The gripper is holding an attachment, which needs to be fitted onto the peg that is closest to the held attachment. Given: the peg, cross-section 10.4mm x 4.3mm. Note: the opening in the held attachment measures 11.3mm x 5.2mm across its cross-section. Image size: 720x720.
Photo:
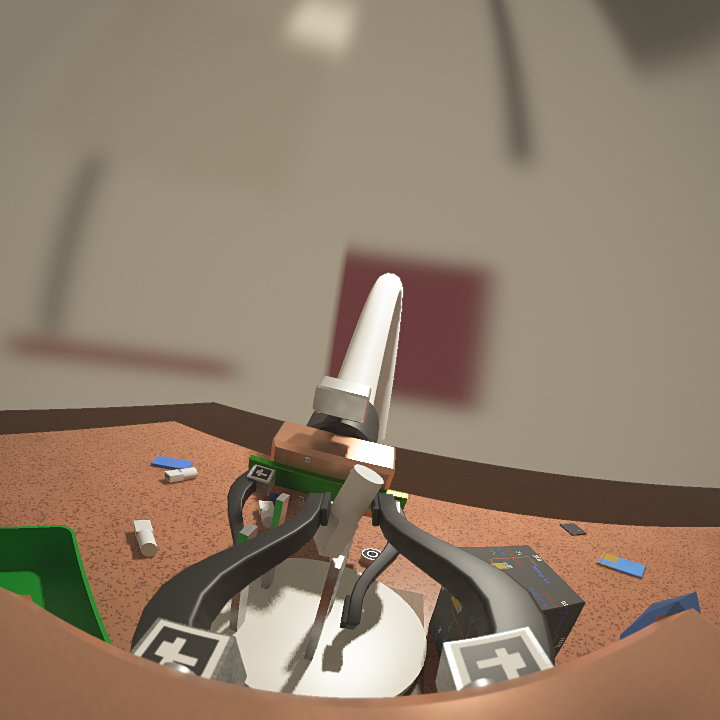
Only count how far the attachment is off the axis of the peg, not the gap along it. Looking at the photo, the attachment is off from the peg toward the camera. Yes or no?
No

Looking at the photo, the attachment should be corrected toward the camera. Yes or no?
Yes

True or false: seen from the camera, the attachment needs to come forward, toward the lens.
True

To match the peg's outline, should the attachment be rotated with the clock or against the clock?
with

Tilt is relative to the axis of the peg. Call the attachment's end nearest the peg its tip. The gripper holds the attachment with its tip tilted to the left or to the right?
The tip is tilted to the left.

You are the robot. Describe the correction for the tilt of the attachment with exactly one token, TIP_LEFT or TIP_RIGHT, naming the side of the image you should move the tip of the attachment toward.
TIP_RIGHT

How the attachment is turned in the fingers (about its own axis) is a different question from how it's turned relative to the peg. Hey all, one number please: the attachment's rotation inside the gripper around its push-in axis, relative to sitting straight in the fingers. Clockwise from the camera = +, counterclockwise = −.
-21°

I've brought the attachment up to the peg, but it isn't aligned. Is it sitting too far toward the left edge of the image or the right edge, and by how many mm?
The left edge, 7.0 mm
